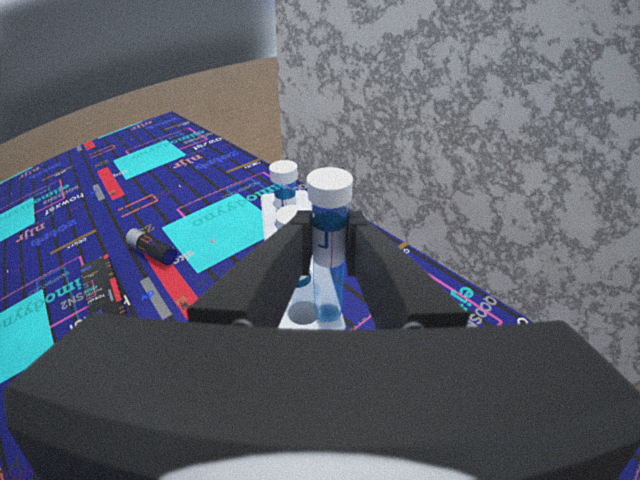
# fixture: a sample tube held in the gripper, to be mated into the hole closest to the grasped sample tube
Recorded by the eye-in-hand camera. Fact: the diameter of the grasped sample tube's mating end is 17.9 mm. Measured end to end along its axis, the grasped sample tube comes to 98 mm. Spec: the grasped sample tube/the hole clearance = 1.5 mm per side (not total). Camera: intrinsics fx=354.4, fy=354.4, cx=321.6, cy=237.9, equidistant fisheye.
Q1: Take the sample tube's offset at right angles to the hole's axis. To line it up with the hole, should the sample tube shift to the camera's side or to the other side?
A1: the other side
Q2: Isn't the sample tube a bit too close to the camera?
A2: Yes
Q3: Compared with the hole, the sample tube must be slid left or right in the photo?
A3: Left
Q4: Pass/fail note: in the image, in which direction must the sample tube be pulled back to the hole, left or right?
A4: Left
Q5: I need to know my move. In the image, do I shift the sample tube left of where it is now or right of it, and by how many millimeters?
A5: Left of it, 15.8 mm
